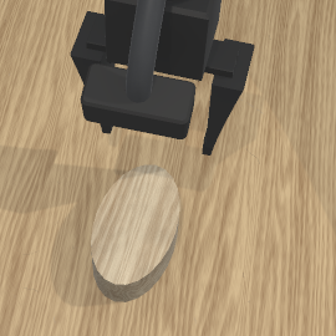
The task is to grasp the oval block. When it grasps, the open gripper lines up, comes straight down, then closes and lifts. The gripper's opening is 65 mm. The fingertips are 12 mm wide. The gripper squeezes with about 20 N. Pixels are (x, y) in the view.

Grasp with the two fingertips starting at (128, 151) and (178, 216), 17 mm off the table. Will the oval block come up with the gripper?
No
